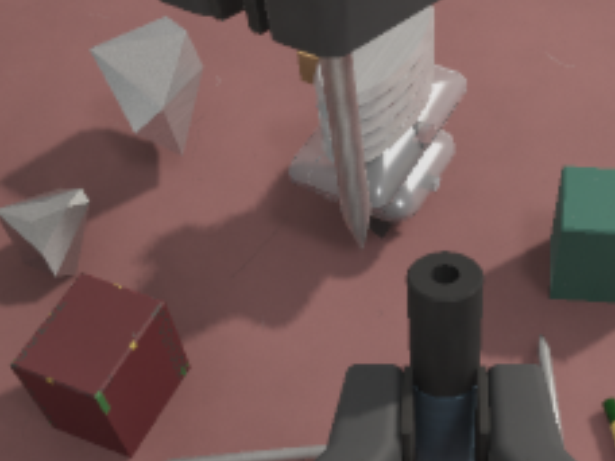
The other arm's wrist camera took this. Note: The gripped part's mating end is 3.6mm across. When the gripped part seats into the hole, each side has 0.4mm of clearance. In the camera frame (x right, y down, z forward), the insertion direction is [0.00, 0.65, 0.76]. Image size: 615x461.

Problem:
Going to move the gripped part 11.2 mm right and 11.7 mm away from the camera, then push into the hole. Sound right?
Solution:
Not yet. Swing the gripped part's tail end 2° right and 2° toward the camera, pivoting on its tip. Then make that move, and push it straight in.

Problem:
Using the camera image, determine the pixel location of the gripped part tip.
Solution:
x=361, y=247

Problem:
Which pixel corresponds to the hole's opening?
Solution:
x=445, y=274

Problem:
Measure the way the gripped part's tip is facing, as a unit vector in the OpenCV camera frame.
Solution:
[0.04, 0.68, 0.74]

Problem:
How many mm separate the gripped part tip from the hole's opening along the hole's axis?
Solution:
14.7 mm

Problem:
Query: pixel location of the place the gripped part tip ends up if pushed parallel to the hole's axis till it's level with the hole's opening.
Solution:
x=368, y=332
